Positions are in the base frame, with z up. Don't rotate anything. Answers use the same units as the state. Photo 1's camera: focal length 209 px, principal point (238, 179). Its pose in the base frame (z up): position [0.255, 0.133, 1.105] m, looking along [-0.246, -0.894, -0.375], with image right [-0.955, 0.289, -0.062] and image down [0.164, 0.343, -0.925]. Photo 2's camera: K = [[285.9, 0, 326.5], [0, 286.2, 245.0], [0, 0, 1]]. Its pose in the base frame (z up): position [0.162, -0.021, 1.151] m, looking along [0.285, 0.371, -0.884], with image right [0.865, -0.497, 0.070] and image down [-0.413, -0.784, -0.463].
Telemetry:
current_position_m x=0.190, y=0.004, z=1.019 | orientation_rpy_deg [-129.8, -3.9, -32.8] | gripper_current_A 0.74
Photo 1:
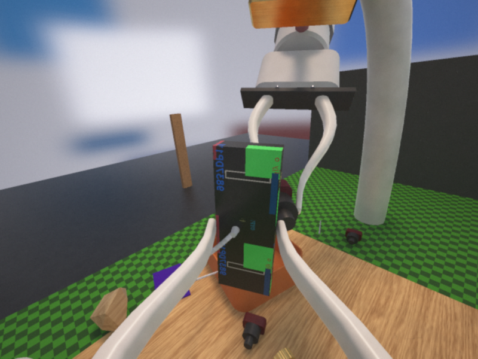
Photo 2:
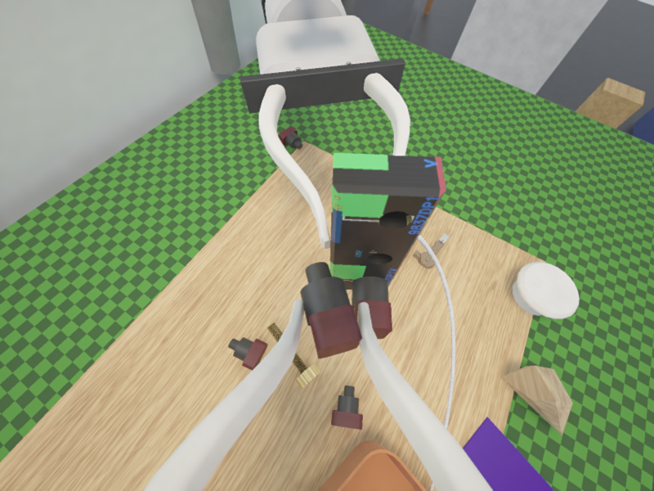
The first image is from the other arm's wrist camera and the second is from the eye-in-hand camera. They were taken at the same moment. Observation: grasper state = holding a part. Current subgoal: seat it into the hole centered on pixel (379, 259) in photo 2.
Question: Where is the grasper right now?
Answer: x=0.190, y=0.004, z=1.019
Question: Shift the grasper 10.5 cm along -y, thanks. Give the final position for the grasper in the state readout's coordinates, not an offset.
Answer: x=0.190, y=-0.101, z=1.019
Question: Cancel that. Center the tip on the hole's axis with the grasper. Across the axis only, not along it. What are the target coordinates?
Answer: x=0.215, y=-0.012, z=1.025
